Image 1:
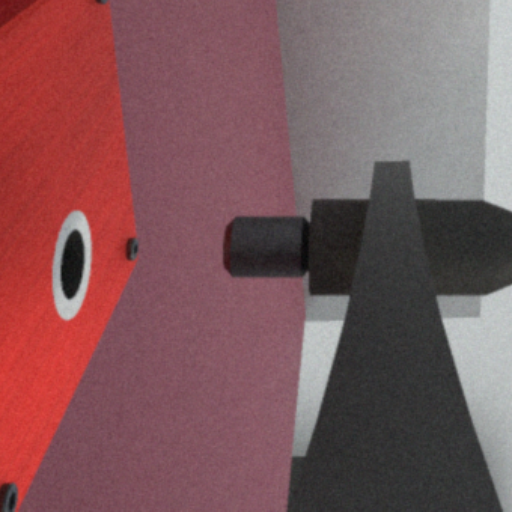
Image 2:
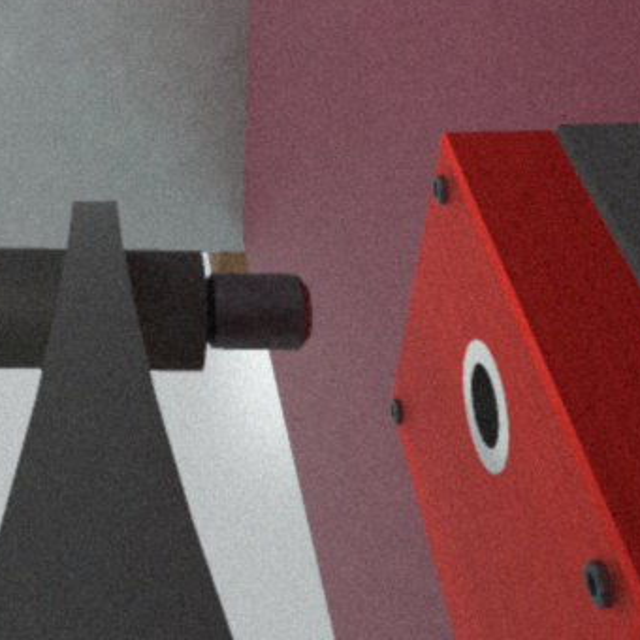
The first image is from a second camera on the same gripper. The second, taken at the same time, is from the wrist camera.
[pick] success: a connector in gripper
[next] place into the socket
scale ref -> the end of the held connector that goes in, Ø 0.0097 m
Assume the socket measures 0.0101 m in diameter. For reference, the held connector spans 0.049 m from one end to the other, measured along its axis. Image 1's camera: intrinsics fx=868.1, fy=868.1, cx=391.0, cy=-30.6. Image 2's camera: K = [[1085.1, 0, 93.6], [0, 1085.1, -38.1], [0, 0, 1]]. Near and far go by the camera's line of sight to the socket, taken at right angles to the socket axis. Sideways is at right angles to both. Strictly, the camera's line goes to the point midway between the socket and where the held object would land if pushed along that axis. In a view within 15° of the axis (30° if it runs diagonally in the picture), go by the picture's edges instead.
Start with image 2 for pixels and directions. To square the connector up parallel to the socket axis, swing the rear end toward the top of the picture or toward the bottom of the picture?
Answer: Down
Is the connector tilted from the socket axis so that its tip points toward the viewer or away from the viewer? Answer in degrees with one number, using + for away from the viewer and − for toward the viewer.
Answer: 1
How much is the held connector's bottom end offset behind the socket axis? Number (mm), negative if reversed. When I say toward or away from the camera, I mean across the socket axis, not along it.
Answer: 3.1
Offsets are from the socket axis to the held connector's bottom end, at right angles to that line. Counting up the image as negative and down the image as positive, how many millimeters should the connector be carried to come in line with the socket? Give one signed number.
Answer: +11.8 mm
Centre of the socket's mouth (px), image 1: (72, 264)
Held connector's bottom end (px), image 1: (226, 246)
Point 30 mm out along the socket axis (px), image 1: (272, 259)
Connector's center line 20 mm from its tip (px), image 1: (348, 246)
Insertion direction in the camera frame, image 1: [-1.00, 0.03, 0.00]
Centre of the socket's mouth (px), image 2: (484, 405)
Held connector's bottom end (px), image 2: (307, 311)
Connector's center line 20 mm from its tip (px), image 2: (155, 309)
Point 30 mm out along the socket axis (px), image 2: (245, 411)
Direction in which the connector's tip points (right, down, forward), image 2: [1.00, 0.02, 0.01]
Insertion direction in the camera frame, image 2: [1.00, -0.03, 0.00]
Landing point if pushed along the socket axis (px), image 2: (463, 308)
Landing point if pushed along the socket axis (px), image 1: (100, 249)
